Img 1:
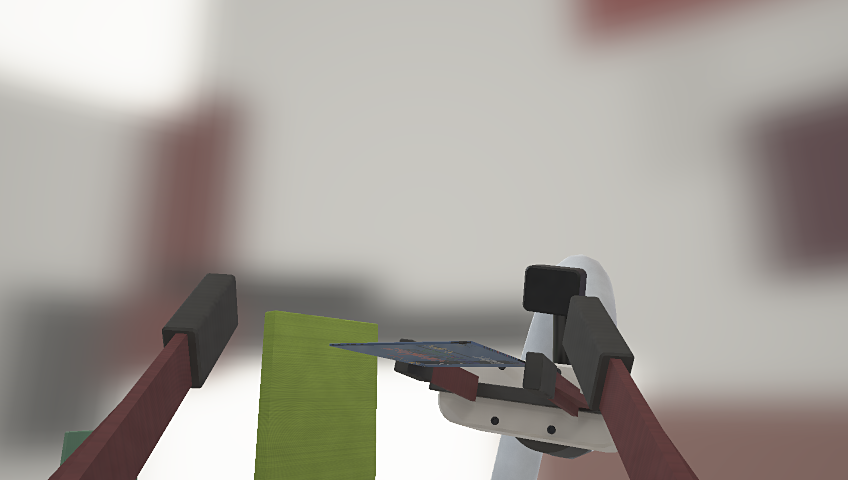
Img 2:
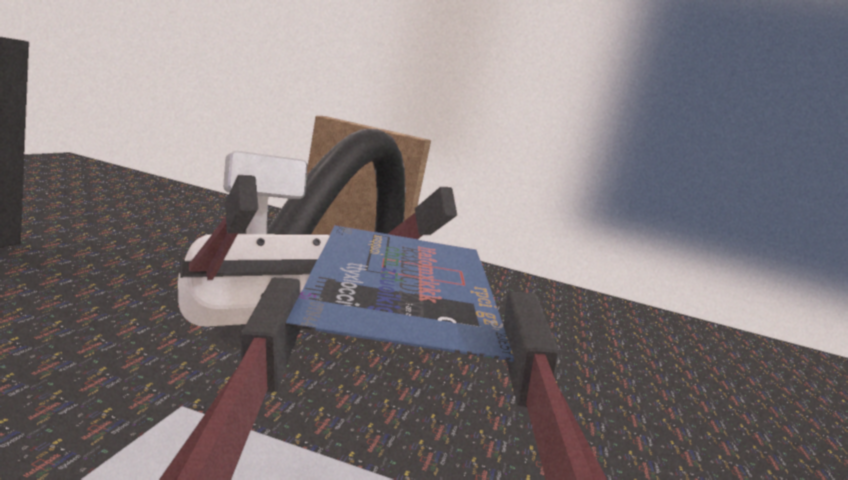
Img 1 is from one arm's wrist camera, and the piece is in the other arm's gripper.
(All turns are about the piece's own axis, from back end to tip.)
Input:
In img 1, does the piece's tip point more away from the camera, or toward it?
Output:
toward

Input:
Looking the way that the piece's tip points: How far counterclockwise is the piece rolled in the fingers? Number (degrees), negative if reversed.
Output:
-6

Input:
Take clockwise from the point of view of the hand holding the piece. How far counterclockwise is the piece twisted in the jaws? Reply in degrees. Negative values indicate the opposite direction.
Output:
-6

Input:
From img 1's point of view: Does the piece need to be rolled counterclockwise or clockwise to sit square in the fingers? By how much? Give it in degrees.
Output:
clockwise, 6°
